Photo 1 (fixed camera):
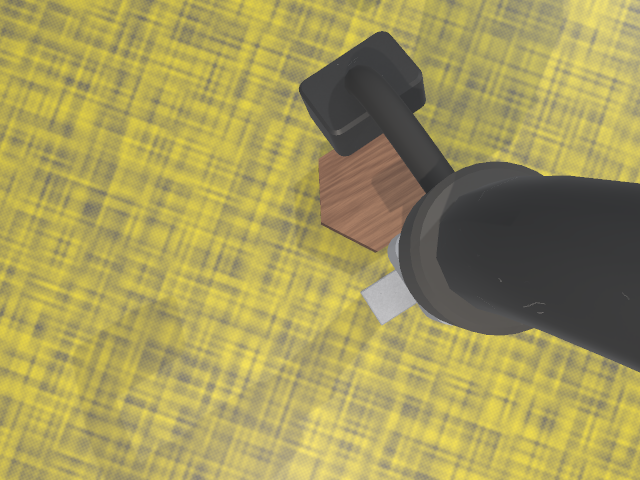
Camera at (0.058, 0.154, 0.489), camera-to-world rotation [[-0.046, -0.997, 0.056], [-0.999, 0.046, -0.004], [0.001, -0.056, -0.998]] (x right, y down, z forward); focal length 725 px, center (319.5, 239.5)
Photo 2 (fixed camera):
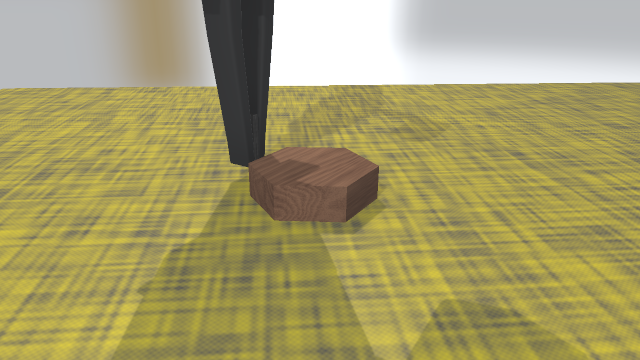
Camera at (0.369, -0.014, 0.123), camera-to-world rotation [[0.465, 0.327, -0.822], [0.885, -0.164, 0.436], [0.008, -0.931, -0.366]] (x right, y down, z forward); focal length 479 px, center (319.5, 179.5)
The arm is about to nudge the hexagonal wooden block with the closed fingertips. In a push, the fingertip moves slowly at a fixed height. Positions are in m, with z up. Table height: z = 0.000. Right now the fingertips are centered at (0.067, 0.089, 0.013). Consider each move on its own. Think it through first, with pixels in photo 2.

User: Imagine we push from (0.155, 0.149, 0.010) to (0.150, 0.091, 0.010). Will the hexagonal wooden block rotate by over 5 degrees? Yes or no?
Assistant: Center of mass: (313, 180)
Path: (393, 194) to (303, 209)
Looking along the push, its line passes 0.036 m left of the center of mass.
Pushing on the left turns it clockwise.
Answer: Yes

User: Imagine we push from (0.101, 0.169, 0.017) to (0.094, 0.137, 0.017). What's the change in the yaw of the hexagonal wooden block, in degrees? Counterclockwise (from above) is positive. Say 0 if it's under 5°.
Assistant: Center of mass: (313, 180)
Path: (372, 154) to (327, 157)
Looking along the push, its line passes 0.026 m right of the center of mass.
Pushing on the right turns it counterclockwise.
Answer: 22

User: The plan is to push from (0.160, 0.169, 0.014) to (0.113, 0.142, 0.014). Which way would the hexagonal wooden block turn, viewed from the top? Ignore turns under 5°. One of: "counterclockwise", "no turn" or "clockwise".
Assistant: Center of mass: (313, 180)
Path: (425, 184) to (347, 167)
Looking along the push, its line passes 0.025 m right of the center of mass.
Pushing on the right turns it counterclockwise.
Answer: counterclockwise

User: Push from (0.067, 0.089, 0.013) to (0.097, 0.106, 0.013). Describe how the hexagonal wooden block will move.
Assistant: Center of mass: (313, 180)
Path: (247, 161) to (288, 171)
Looking along the push, its line passes 0.002 m left of the center of mass.
That leaves almost no lever to turn it.
Answer: It slides along with almost no turn.

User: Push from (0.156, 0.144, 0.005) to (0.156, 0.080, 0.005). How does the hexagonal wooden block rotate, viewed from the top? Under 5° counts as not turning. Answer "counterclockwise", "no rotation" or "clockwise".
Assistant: Center of mass: (313, 180)
Path: (387, 203) to (289, 225)
Looking along the push, its line passes 0.040 m left of the center of mass.
Pushing on the left turns it clockwise.
Answer: clockwise

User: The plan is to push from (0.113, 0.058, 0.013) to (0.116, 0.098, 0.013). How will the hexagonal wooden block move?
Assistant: Center of mass: (313, 180)
Path: (224, 191) to (288, 181)
Looking along the push, its line passes 0.001 m right of the center of mass.
That leaves almost no lever to turn it.
Answer: It slides along with almost no turn.
